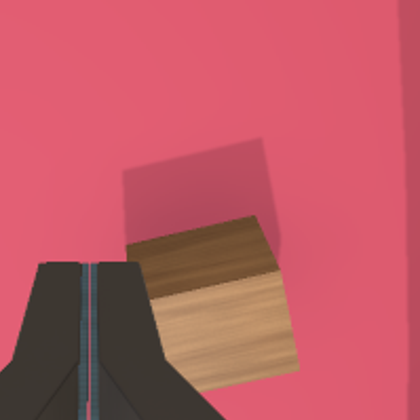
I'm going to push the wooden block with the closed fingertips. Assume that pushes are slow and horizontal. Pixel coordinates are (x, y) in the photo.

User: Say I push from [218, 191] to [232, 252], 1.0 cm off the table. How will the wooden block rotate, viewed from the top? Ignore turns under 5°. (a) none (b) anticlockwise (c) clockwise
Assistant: c
